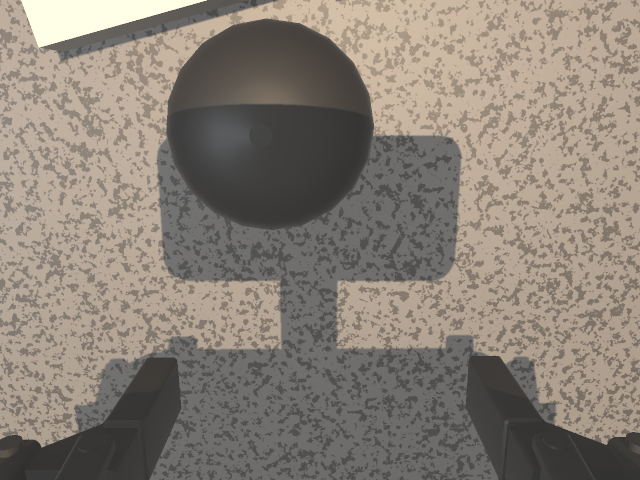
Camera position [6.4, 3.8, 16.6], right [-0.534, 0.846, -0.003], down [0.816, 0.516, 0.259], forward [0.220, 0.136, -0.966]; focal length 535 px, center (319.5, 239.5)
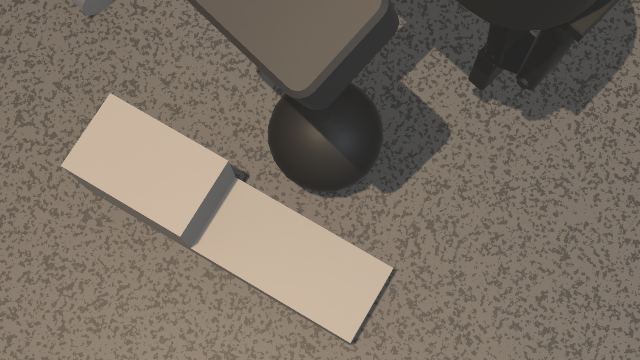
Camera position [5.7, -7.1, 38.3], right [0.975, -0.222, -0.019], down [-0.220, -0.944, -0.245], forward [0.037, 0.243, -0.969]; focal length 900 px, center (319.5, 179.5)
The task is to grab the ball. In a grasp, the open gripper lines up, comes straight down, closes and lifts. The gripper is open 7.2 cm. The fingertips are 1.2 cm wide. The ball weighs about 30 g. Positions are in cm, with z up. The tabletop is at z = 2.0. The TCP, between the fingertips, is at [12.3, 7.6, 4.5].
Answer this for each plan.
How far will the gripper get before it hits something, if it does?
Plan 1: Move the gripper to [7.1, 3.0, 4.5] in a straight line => All the way
